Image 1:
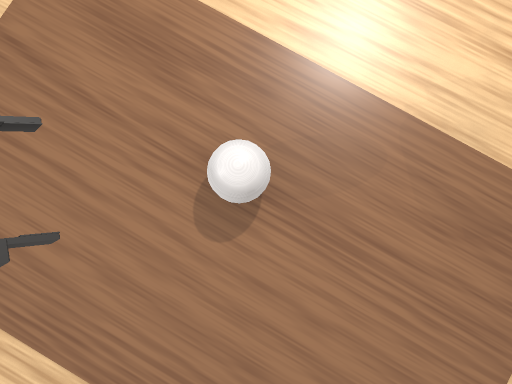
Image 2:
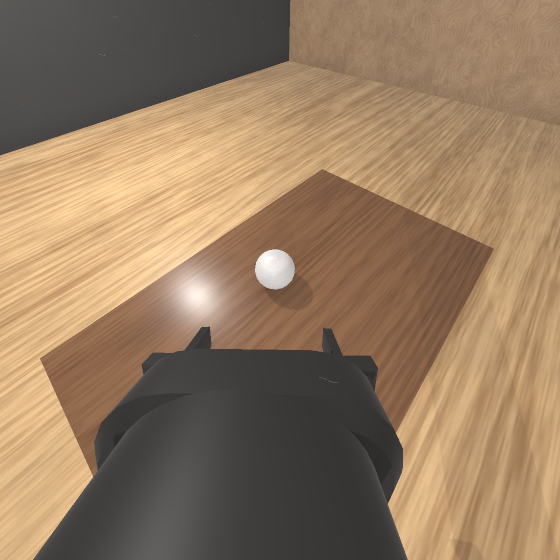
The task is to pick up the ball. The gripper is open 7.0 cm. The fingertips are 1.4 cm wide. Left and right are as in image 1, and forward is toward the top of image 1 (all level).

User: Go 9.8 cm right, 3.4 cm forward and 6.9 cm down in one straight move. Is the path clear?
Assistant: Yes
